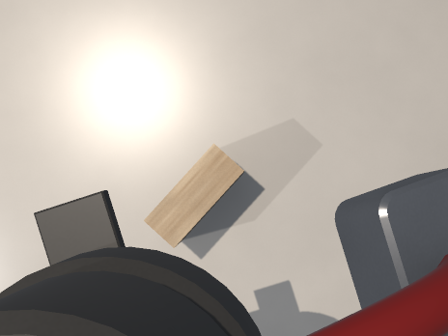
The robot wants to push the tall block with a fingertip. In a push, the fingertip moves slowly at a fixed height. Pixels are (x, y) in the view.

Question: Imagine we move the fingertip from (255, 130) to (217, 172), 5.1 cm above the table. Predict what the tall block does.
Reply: It slides along with almost no turn.
